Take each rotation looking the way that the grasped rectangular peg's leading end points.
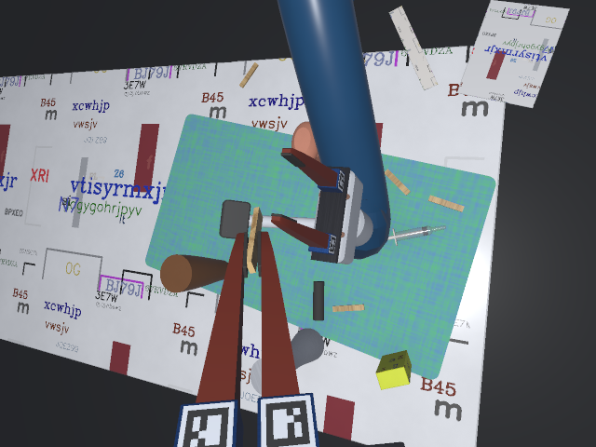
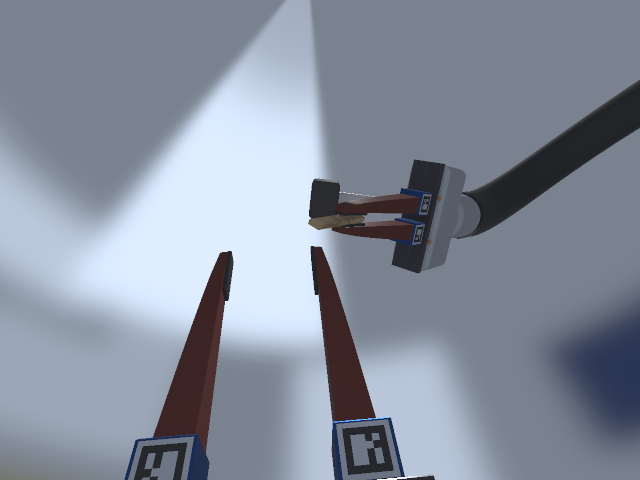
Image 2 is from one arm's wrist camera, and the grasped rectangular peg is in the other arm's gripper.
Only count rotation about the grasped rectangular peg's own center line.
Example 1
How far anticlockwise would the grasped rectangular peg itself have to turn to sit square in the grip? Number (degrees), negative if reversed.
-13
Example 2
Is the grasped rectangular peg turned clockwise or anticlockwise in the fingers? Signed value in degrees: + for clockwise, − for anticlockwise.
-13
